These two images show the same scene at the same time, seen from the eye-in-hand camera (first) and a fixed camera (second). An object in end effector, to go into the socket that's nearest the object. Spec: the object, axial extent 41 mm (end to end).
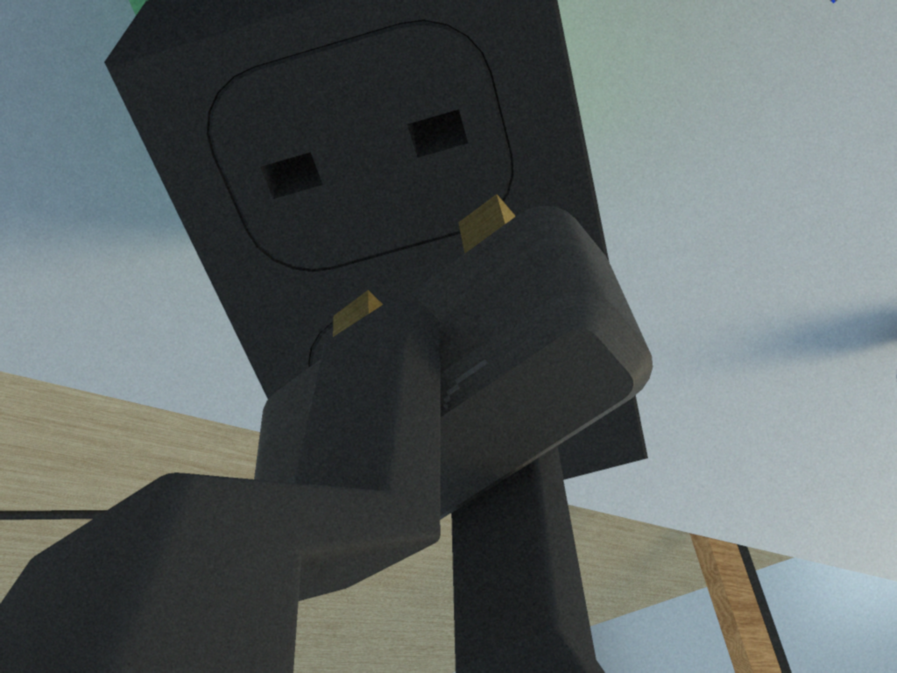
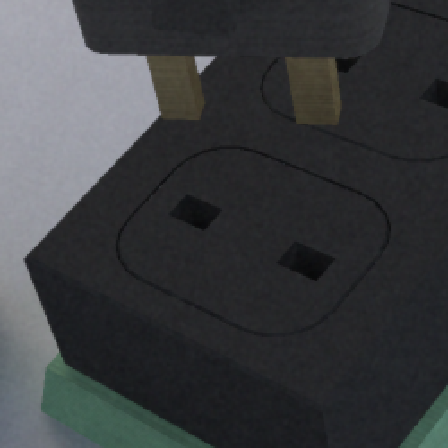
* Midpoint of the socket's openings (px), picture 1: (364, 154)
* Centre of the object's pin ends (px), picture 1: (421, 264)
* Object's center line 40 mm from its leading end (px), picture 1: (445, 461)
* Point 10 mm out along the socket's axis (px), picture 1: (365, 184)
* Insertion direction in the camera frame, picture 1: [-0.09, -0.55, 0.83]
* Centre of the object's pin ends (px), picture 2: (250, 115)
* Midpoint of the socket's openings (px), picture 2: (249, 235)
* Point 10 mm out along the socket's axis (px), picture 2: (240, 195)
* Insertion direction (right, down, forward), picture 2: [0.30, 0.64, 0.71]
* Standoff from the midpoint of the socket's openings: 16.5 mm
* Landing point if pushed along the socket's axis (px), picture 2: (264, 184)
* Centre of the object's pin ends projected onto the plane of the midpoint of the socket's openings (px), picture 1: (415, 210)
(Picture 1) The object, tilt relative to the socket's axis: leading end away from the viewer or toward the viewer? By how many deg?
0°
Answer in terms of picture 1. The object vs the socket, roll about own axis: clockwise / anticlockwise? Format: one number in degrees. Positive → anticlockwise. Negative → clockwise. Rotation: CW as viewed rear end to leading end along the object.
23
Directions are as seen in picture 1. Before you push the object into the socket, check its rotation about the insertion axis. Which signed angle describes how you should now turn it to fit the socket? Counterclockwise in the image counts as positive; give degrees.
-23°
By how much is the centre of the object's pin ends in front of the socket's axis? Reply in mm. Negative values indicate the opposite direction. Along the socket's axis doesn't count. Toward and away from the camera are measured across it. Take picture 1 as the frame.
-9.3
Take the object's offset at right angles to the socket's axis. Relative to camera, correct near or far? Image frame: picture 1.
Near
